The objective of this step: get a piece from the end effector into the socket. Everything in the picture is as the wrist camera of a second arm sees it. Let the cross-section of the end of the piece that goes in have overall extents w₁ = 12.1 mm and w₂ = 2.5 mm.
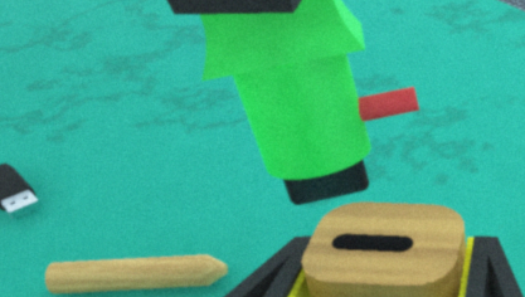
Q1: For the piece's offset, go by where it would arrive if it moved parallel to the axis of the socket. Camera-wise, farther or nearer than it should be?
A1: Nearer
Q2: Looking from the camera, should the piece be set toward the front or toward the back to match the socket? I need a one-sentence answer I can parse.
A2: It should be set toward the back.
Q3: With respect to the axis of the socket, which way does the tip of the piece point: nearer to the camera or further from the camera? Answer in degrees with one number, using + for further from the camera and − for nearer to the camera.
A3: -5.6
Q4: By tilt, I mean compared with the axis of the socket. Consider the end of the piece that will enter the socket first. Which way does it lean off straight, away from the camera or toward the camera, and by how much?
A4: Toward the camera, 5.6°
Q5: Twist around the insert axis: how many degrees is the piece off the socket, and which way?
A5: 18.5°, counterclockwise
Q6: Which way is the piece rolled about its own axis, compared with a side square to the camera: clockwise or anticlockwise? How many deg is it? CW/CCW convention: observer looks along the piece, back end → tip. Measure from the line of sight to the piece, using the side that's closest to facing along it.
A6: Clockwise, 7.4°
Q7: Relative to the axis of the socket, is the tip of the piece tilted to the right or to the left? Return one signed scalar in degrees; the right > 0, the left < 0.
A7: 4.2
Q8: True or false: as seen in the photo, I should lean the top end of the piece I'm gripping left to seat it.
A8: False
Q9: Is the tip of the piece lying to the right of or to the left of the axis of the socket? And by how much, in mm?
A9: Left, 4.8 mm
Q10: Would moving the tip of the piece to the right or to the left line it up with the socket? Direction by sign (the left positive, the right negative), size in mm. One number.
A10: -4.8
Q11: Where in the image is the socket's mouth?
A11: [372, 242]
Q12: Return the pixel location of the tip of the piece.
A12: [331, 194]
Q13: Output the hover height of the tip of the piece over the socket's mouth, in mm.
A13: 12.4 mm
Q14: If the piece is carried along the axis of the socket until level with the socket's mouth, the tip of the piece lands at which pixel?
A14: [344, 255]
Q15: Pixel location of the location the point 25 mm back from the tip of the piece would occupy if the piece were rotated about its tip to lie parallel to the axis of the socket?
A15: [296, 39]
